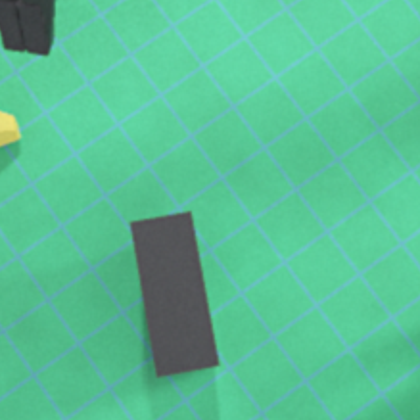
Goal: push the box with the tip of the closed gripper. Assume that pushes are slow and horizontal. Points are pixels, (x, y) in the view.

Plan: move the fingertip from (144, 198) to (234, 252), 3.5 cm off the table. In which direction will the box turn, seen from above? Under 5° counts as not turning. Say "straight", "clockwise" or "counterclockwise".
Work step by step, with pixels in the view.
In the view, it goes mostly right.
The center of mass is at (175, 300).
The push's line passes above the center of mass.
Pushing right, above the center of mass, turns it clockwise.
Answer: clockwise
